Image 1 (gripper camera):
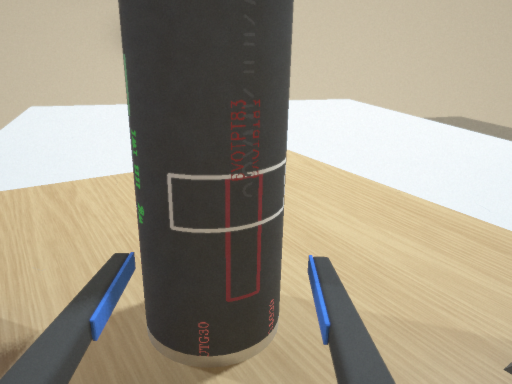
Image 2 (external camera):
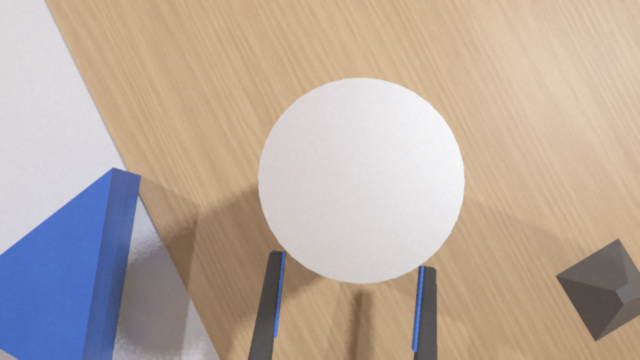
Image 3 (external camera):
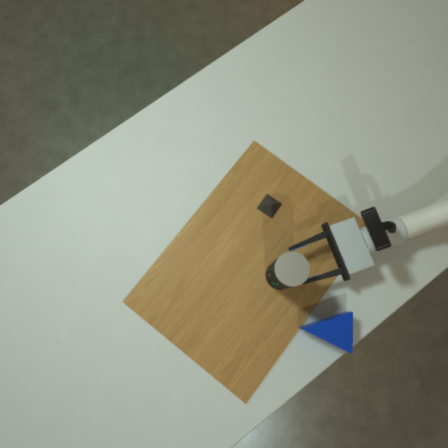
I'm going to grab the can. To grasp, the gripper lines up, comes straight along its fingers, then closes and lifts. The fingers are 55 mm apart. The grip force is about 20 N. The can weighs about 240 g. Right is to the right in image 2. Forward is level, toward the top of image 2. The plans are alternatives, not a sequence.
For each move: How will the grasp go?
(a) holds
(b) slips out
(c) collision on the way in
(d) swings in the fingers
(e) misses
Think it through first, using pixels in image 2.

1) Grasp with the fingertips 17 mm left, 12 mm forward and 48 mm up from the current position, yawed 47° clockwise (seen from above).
Open fingertips: (260, 162) and (360, 296)
Their height above the table: 89 mm
Way in: clear.
The fingers overlap it by 8 mm from their tips.
They meet a corner or a slope.
That's too steep for friction to hold.
Answer: b

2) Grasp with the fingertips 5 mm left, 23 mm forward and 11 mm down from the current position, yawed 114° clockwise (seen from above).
Open fingertips: (307, 260) and (371, 149)
Their height above the table: 31 mm
Way in: a finger hits the triangular plastic block at (118, 168).
Answer: c
